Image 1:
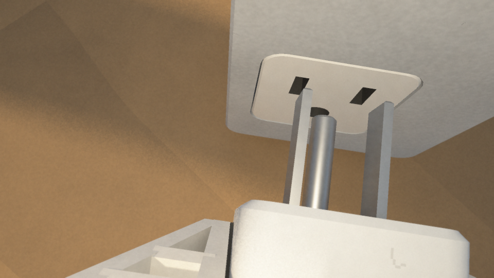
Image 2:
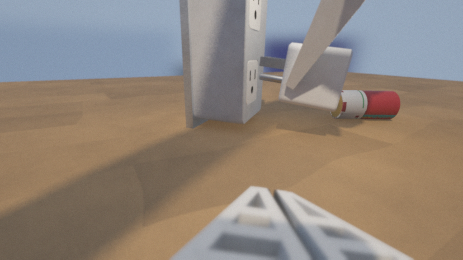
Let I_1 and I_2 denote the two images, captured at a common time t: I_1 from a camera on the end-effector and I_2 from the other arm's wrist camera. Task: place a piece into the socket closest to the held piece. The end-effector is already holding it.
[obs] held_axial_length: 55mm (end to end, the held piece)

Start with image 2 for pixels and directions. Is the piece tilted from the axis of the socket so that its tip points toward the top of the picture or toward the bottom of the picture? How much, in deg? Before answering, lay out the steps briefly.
Tip at [260, 68]
50 mm back along its center line: [334, 79]
If it were straight, that would be at [336, 71]
The difference has a component of 8.5 px toward the bottom of the picture
At about 1.59 px/mm, that's 8.5 / 1.59 = 5.3 mm
Its tail end leans asin(5.3 / 50) = 6° that way, so its tip points toward the top of the picture
Answer: up, 6°
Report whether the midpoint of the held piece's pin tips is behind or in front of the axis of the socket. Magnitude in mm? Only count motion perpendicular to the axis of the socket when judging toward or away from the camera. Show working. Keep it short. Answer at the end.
Image 2: tip at [260, 68], socket at [252, 82]
Image 1: tip at [333, 109], socket at [323, 101]
Let g be the gap along the axis, d the offset away from image 2's camera, and s the offset downward in image 2
s ≈ -10.2 mm
In image 2 it looks 5.4 mm out along the axis: 0.96 g + 0.27 d + 0.01 s = 5.4
In image 1 it looks 1.8 mm across the axis (right is positive): 0.95 d - 0.33 s = 1.8
Solving: g = 6.2 mm, d = -1.6 mm
Answer: in front, 1.6 mm
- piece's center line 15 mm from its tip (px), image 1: [324, 194]
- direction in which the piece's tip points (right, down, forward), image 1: [0.15, -0.97, 0.21]
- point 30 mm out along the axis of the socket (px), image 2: [293, 84]
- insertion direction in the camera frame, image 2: [-0.93, -0.13, 0.34]
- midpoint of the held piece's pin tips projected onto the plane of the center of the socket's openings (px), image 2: [252, 67]
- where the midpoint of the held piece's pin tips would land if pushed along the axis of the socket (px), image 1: [335, 78]
